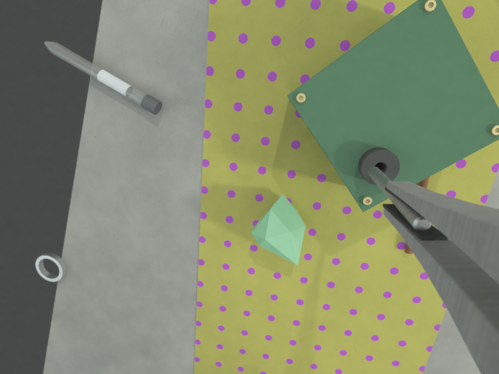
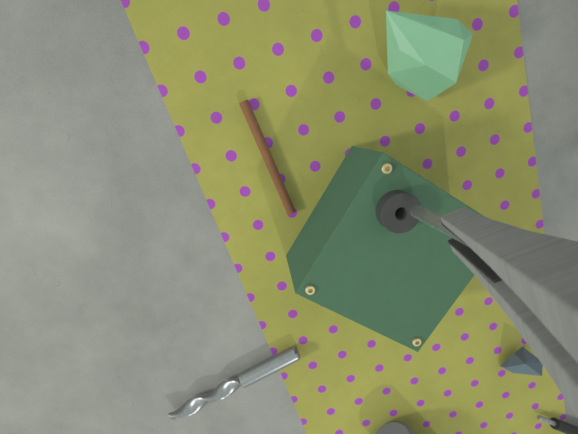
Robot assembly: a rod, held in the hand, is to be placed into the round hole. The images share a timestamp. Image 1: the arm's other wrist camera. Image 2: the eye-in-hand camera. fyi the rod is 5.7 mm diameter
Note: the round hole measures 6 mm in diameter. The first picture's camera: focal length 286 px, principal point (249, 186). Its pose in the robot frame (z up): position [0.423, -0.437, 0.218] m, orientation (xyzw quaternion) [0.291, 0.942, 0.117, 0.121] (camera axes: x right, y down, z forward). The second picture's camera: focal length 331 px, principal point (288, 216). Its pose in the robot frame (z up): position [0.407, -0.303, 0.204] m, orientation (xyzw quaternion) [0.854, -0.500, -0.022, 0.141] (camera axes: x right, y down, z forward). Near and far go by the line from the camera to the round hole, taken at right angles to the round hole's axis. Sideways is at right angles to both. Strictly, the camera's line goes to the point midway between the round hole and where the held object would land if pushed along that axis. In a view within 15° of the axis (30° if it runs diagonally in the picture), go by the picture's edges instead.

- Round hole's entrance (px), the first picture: (380, 168)
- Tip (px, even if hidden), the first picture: (373, 171)
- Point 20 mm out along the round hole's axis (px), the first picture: (392, 177)
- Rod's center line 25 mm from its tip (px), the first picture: (388, 188)
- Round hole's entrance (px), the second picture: (401, 213)
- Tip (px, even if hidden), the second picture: (415, 210)
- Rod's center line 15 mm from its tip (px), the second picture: (430, 218)
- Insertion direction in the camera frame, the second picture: [-0.10, -0.26, 0.96]
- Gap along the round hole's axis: 5 mm
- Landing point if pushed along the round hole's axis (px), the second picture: (410, 208)
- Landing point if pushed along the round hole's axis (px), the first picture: (371, 169)
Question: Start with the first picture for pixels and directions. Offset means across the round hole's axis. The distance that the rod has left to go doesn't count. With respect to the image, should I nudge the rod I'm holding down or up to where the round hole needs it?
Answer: up
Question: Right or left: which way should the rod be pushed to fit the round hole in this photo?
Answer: It should be pushed to the right.
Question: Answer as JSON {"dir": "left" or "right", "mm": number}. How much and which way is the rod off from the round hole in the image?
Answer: {"dir": "left", "mm": 5}
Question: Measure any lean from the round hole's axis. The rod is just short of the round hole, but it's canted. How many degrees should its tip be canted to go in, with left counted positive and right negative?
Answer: -2°
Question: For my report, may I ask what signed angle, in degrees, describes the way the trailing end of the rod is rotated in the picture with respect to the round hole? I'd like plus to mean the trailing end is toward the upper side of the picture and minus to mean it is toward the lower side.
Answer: -3°
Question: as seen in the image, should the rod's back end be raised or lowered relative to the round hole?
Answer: it should be raised.
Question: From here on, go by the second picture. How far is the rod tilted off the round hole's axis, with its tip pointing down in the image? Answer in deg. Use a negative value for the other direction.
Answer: 0
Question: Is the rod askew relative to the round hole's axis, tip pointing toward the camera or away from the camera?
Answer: Away
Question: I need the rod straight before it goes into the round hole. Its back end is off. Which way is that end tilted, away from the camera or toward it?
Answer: Toward the camera.
